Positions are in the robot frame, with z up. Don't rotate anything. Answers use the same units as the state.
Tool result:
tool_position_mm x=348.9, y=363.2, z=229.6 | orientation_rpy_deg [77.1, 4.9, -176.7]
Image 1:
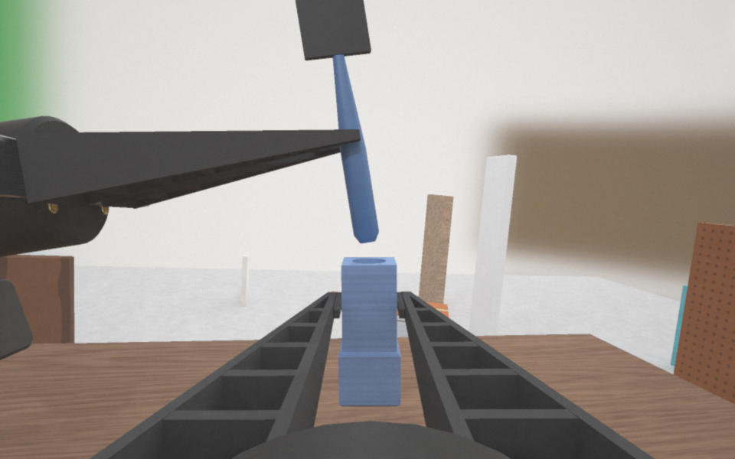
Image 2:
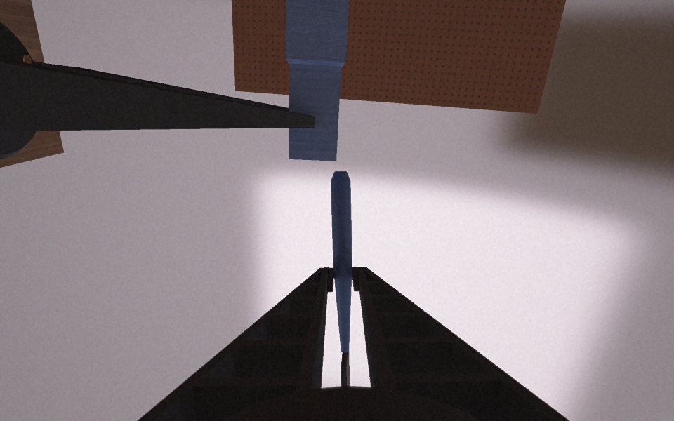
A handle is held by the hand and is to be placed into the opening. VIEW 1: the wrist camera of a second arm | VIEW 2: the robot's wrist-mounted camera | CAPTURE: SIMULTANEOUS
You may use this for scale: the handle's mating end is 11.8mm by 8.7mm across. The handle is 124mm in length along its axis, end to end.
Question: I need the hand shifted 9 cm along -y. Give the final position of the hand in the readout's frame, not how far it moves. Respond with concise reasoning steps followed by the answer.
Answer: Now at x=348.9, y=363.2, z=229.6
Move by x=0.0, y=-90.0, z=0.0
x: 348.9 + 0.0 = 348.9
y: 363.2 - 90.0 = 273.2
z: 229.6 + 0.0 = 229.6
So: x=348.9, y=273.2, z=229.6
